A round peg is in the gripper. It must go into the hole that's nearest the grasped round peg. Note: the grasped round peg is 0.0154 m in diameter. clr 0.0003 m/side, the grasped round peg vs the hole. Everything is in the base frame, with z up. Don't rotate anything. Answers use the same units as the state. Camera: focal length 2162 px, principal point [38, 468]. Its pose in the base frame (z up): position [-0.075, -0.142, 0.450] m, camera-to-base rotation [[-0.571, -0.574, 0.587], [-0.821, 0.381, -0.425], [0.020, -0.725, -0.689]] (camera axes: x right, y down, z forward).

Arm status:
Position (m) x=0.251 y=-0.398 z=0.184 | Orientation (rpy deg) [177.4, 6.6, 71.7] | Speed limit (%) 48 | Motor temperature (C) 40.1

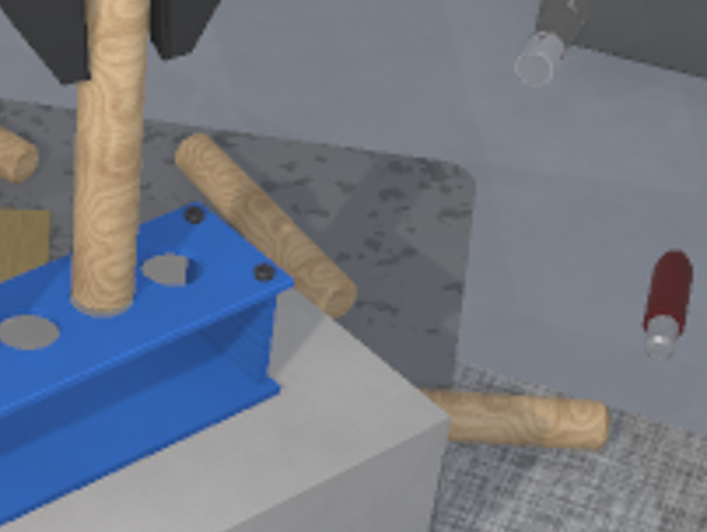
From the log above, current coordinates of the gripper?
x=0.251 y=-0.398 z=0.184

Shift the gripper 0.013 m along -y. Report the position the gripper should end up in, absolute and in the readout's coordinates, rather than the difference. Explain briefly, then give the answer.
Now at x=0.251 y=-0.398 z=0.184
Move by x=0.000 y=-0.013 z=0.000
x: 0.251 + 0.000 = 0.251
y: -0.398 - 0.013 = -0.411
z: 0.184 + 0.000 = 0.184
So: x=0.251 y=-0.411 z=0.184

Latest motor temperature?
40.1 C
